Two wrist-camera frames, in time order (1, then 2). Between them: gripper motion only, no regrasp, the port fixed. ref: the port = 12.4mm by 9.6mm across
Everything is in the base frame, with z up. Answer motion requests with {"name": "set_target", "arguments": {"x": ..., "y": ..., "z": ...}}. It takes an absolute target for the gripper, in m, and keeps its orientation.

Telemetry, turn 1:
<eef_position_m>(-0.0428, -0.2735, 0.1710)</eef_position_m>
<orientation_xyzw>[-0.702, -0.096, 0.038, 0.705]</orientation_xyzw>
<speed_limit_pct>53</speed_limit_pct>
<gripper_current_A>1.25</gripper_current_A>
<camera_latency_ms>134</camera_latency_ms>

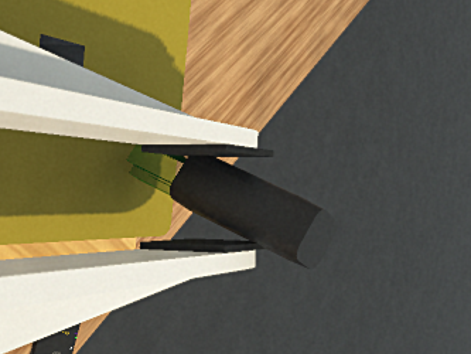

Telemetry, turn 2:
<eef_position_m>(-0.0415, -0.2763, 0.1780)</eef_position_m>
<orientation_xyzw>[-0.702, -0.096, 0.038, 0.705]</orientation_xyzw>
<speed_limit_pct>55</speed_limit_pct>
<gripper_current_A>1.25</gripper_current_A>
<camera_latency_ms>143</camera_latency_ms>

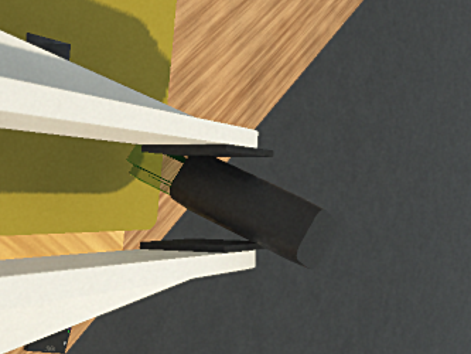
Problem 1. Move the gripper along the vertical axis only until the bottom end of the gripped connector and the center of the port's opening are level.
{"name": "set_target", "arguments": {"x": -0.0415, "y": -0.2763, "z": 0.1669}}
